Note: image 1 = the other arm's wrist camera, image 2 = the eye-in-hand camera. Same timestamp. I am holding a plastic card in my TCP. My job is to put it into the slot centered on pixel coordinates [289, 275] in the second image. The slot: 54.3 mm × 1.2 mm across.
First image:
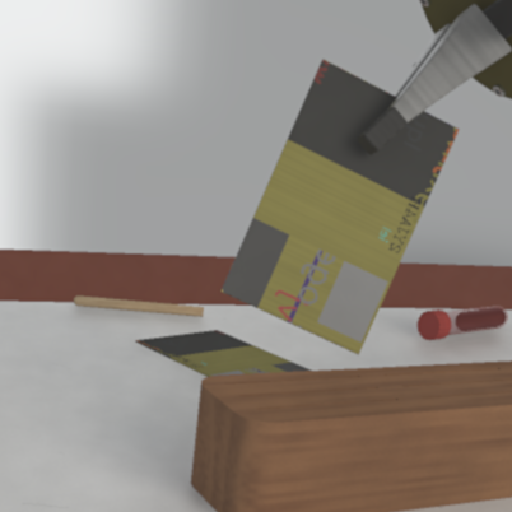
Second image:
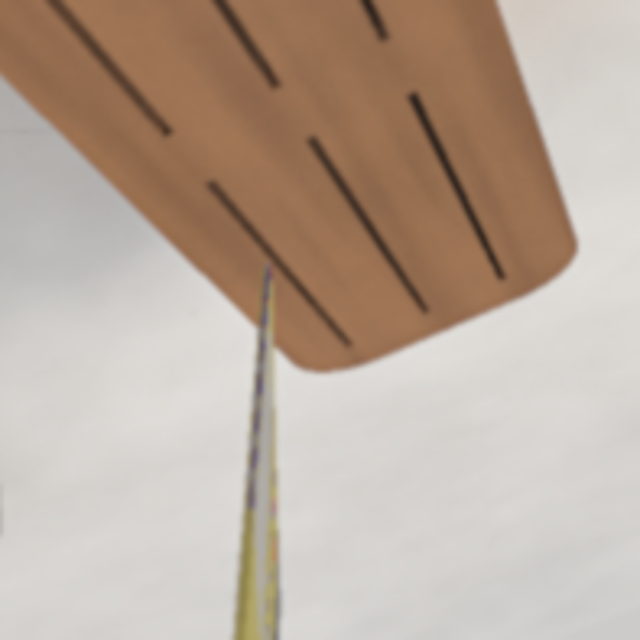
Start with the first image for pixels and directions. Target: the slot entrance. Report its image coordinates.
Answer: (294, 379)
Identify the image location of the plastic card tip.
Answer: (290, 323)
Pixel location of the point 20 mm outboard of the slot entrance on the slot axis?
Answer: (302, 324)
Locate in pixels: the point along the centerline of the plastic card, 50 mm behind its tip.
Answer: (349, 191)
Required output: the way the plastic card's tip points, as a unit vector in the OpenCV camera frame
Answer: [-0.40, 0.91, 0.04]
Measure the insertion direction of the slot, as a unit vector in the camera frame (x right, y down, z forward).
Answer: [-0.10, 0.92, 0.37]
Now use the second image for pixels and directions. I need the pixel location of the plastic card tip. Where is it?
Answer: (272, 449)
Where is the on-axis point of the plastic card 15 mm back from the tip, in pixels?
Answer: (265, 579)
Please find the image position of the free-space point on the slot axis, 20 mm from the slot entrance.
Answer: (334, 439)
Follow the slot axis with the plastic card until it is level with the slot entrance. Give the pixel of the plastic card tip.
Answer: (238, 299)
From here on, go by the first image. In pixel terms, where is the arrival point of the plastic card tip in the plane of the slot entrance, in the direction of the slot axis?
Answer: (283, 373)
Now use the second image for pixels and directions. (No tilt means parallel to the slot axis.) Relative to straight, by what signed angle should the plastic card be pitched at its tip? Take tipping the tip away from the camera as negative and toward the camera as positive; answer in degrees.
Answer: +22°
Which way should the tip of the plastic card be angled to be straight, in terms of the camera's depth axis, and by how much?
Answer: Toward the camera, 22°
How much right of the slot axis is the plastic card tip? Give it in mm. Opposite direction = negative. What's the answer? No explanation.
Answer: -6.9
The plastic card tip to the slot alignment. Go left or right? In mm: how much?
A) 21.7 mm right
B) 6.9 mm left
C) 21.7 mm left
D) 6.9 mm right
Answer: D
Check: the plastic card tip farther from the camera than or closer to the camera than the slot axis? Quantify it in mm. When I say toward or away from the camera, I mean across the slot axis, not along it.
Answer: farther, 1.9 mm
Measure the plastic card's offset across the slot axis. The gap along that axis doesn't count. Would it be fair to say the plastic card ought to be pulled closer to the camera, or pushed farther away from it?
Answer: pulled
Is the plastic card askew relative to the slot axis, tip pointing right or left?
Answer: right
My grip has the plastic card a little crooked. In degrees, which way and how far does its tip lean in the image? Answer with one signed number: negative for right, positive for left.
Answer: -14°
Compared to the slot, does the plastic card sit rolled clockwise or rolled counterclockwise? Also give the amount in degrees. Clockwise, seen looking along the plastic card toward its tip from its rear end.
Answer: clockwise, 21 degrees
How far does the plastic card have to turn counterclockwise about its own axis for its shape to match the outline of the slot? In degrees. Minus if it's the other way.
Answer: 21
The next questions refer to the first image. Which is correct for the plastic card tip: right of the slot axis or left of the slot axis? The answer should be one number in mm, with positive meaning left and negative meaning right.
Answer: 4.0
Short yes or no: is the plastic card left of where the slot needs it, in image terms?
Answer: Yes
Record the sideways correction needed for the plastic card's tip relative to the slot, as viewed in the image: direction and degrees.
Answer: Right, 16°
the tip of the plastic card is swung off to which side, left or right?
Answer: left
